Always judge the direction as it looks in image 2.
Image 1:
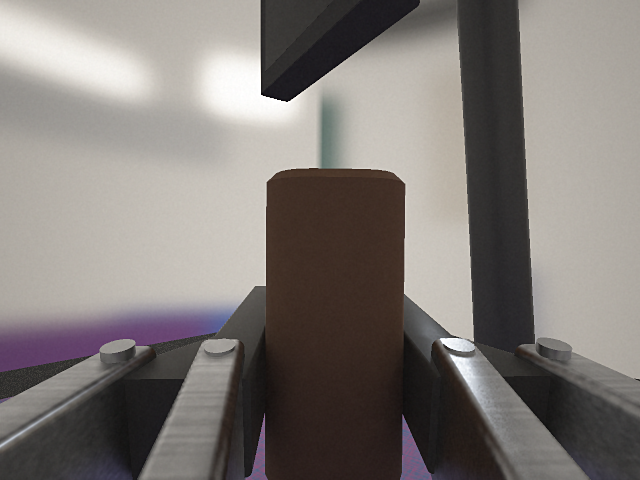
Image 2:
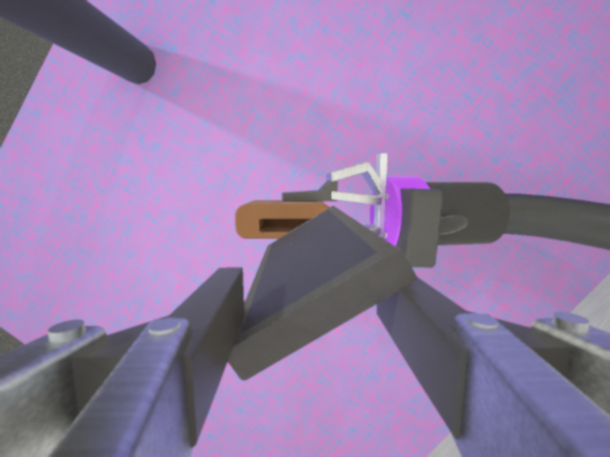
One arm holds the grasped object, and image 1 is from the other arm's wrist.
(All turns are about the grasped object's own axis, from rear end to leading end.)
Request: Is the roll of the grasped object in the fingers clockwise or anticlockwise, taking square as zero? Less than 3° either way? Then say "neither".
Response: Anticlockwise
